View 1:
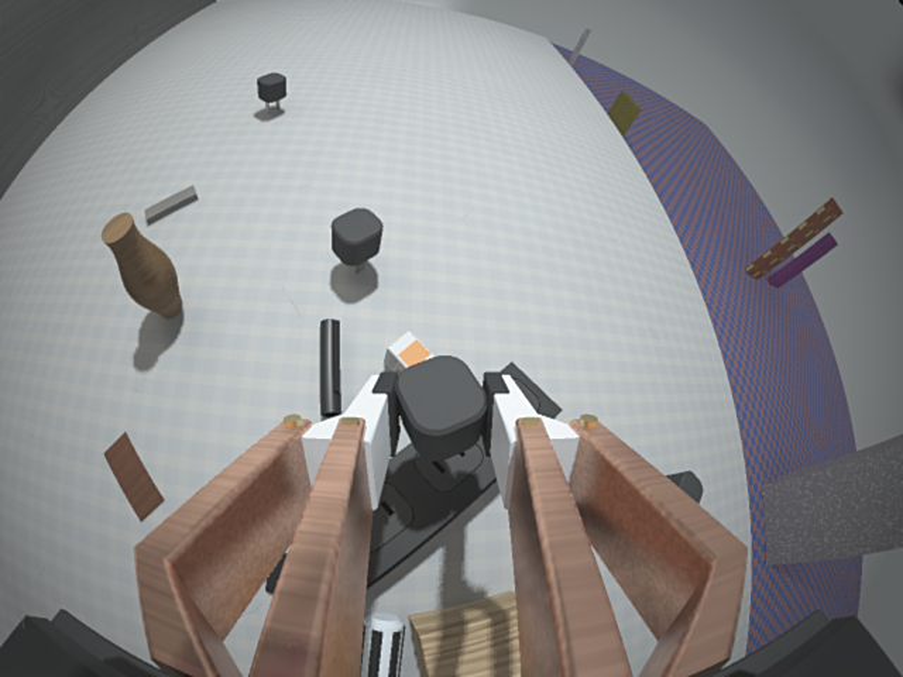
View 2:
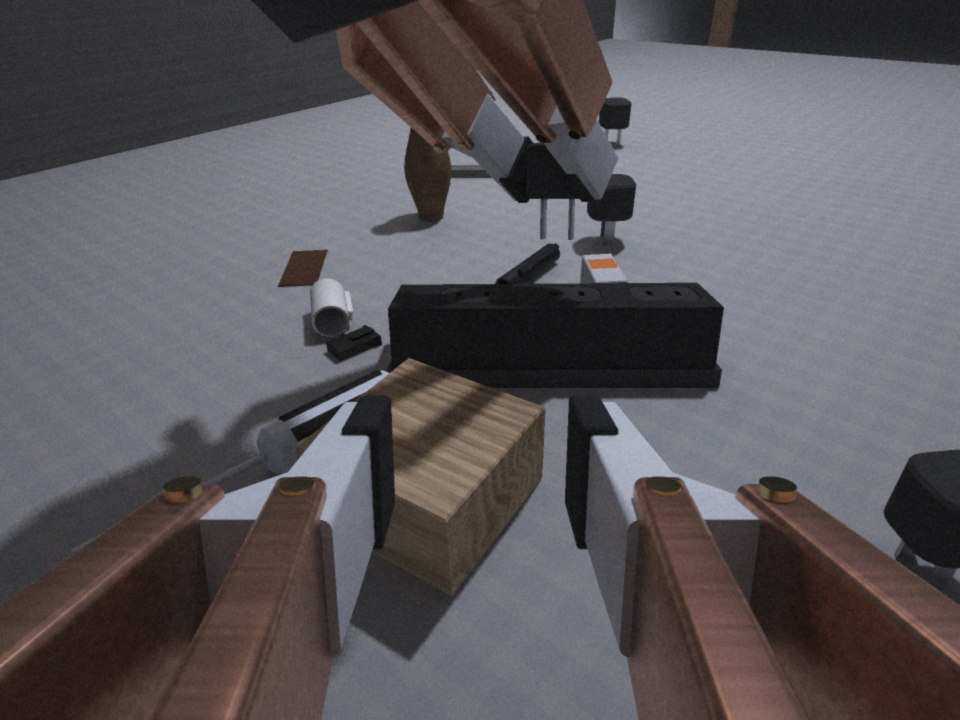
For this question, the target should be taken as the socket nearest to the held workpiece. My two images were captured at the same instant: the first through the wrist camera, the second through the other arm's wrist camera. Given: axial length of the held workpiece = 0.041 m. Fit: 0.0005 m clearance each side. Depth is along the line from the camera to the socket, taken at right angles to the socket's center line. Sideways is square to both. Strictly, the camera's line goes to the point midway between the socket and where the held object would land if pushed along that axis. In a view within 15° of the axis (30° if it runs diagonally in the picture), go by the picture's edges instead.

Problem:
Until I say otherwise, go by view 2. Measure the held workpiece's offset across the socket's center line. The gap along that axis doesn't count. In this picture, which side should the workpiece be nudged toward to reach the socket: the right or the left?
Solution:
It should be nudged toward the right.
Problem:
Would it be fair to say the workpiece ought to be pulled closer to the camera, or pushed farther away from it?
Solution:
pulled
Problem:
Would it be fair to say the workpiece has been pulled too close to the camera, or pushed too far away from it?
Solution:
pushed
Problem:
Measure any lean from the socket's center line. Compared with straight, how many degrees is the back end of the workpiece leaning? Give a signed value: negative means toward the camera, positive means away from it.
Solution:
+9°
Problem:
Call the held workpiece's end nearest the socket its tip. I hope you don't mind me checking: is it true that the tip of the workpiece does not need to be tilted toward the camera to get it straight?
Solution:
Yes
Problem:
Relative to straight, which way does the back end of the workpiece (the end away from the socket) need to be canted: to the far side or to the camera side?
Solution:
Camera side
